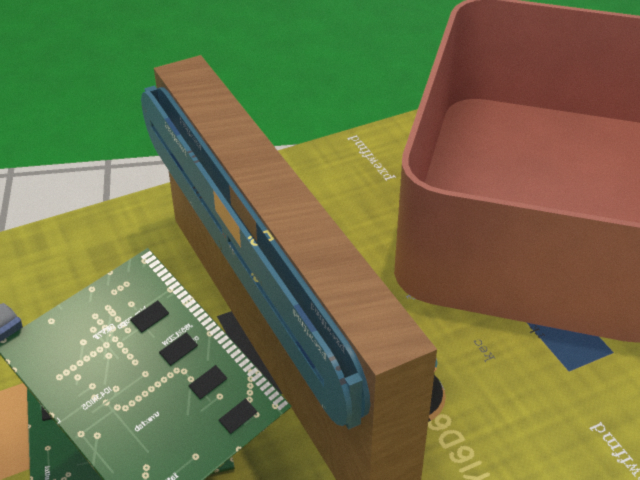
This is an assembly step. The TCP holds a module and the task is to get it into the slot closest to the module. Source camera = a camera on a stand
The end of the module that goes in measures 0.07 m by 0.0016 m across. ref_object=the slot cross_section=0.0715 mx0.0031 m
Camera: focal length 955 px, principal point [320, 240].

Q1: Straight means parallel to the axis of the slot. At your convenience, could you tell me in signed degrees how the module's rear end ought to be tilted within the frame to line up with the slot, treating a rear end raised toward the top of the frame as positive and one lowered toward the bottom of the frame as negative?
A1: +14.1°
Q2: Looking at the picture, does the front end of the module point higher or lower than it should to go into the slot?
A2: higher
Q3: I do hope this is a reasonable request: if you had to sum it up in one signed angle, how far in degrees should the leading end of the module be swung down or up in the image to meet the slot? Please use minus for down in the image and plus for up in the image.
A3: -14.1°
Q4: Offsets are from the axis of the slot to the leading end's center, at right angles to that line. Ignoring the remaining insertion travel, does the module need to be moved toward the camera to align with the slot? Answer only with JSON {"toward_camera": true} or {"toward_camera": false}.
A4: {"toward_camera": true}
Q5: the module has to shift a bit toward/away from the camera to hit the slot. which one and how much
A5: toward, 1.8 mm
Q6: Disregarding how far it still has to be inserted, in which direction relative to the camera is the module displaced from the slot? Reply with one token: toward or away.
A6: away
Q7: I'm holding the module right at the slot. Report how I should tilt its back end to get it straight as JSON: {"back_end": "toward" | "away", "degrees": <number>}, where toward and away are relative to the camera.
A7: {"back_end": "away", "degrees": 11.8}
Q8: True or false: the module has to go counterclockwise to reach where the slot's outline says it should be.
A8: True.
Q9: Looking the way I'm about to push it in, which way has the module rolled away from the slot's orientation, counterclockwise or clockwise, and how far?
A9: Clockwise, 20.5°.
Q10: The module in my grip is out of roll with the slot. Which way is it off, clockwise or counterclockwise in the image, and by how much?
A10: Clockwise, by 20.5°.
